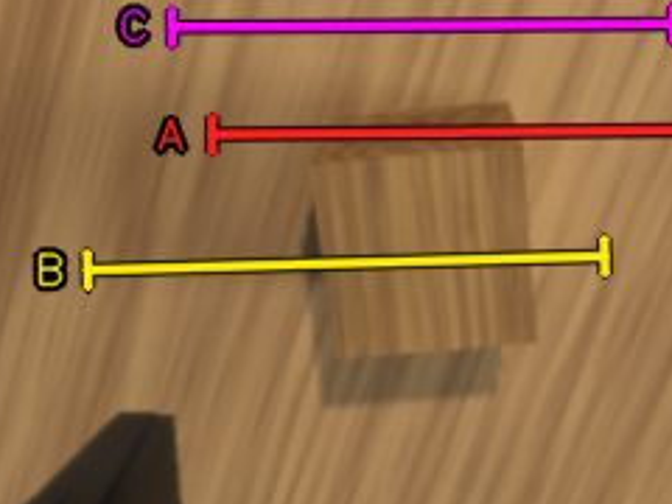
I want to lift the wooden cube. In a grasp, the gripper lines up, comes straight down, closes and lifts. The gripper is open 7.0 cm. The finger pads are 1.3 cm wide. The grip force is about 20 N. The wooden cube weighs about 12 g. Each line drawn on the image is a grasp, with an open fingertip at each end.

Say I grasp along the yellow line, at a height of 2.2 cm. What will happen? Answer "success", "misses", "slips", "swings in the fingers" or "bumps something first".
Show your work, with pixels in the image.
Open fingertips: [87, 270] and [604, 256]
Way in: clear.
The fingers overlap it by 0.5 cm from their tips.
Width at the pads: 2.6 cm
Once gripped, the pads press on it head-on.
Weight: about 12 g
Center of mass: [427, 222], 0.3 cm horizontally from the middle of where it's gripped
The pads can hold that.
Answer: success
